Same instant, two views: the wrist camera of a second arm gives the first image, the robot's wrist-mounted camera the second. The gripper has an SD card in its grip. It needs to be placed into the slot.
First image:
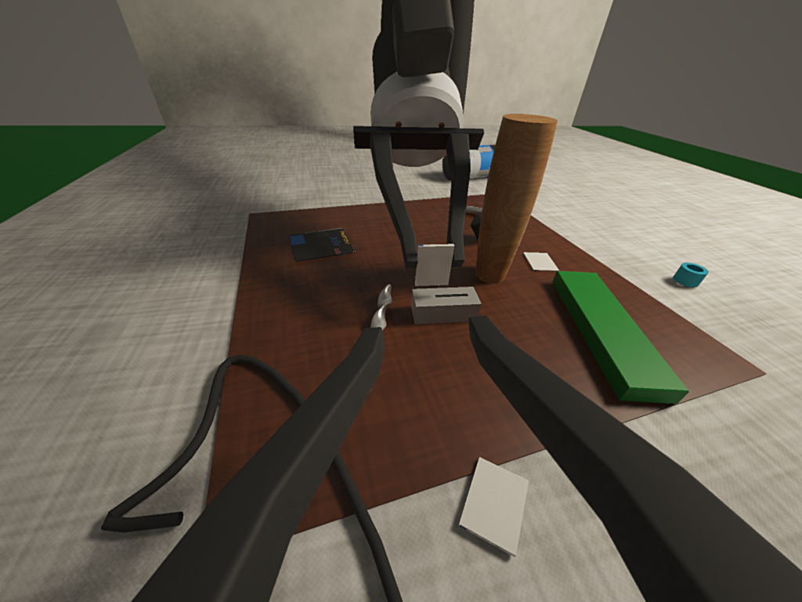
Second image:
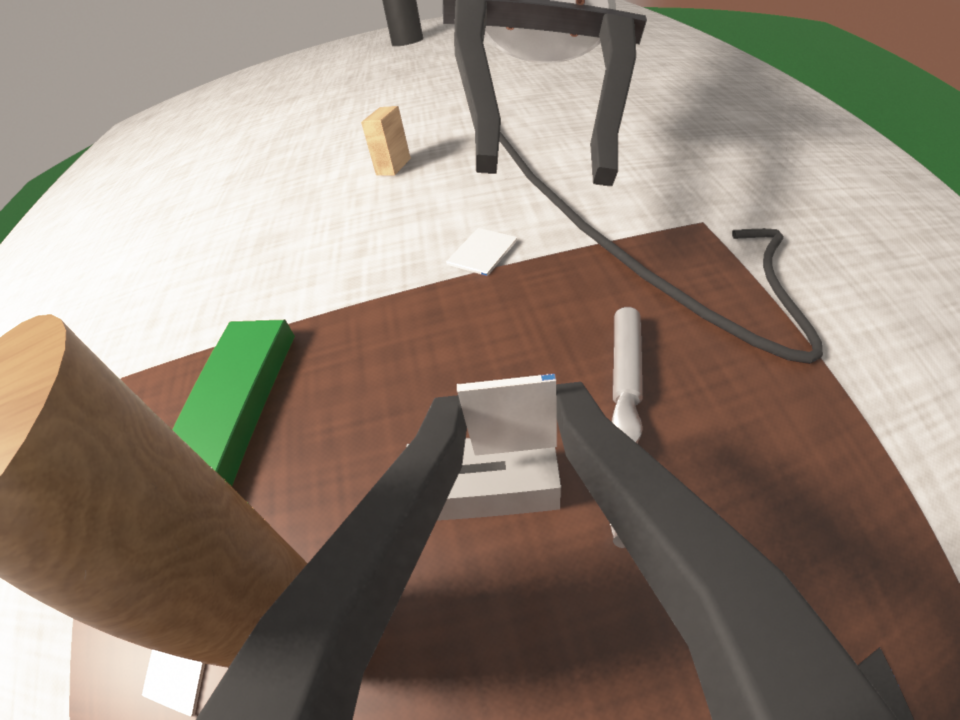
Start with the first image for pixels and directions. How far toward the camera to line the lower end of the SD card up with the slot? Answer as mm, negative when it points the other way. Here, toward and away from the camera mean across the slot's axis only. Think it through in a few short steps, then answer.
The first image: leading end at [431, 284], slot at [451, 295]
The second image: leading end at [515, 448], slot at [465, 469]
Let g be the gap along the axis, d the offset away from the first image's camera, and s the offset to the right in the first image
s ≈ -15.7 mm
In the first image it looks 5.4 mm out along the axis: 0.8 g + 0.6 d + 0.02 s = 5.4
In the second image it looks 1.2 mm out along the axis: 0.49 g - 0.75 d + 0.45 s = 1.2
Solving: g = 10.3 mm, d = -4.3 mm
So: -4.3
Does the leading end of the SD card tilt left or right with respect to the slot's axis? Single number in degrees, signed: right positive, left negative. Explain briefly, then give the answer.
Leading end at [431, 284]
30 mm back along its center line: [435, 247]
If it were straight, that would be at [435, 247]
The difference has a component of 0.0 px left
At about 1.51 px/mm, that's 0.0 / 1.51 = 0.0 mm
Its upper end leans asin(0.0 / 30) = 0° that way
So: 0
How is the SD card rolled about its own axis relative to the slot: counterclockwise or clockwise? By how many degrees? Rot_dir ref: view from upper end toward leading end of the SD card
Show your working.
Across its leading end, its midline runs from [415, 285] to [447, 284]
Matched to the slot, that would run from [415, 285] to [447, 284]
So it's rolled about 0°
So: 0°
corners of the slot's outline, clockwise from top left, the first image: [434, 294], [467, 293], [468, 296], [435, 297]
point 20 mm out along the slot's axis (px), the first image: [455, 273]
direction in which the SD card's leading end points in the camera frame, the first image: [-0.04, 0.78, 0.63]
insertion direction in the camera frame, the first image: [-0.04, 0.78, 0.63]
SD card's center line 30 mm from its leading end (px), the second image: [506, 387]
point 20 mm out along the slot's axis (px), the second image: [455, 435]
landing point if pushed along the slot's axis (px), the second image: [517, 465]
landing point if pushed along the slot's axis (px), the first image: [430, 295]
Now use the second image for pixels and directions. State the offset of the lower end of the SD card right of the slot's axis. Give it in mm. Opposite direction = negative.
+16.0
